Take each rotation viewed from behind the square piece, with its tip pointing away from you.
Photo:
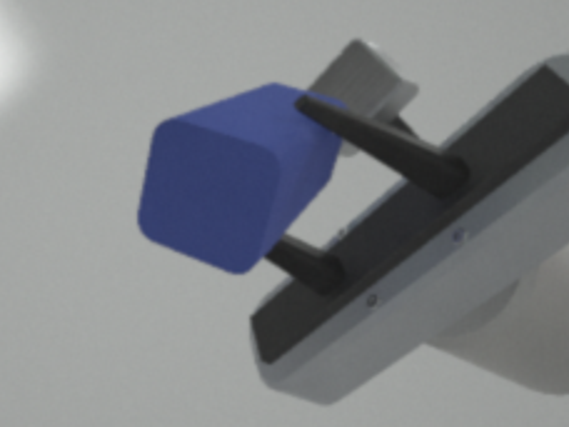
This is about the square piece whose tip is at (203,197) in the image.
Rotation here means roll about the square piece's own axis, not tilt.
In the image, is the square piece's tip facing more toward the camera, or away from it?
Toward
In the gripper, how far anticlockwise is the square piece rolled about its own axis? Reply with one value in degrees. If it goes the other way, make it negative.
-28
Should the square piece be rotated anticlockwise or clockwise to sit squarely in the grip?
Anticlockwise
